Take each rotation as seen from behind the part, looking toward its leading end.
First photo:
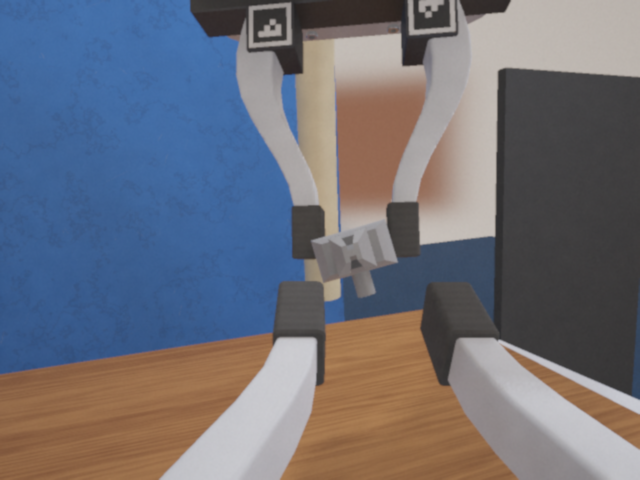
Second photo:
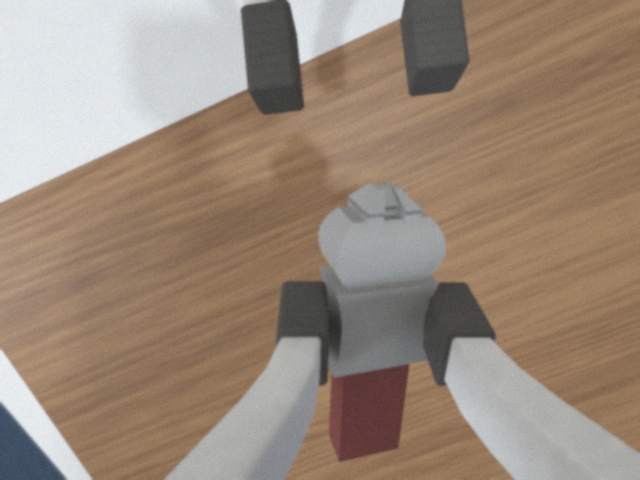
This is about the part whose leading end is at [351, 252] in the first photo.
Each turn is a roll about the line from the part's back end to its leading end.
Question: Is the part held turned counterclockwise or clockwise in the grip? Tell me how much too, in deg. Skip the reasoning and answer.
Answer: clockwise, 14.8°
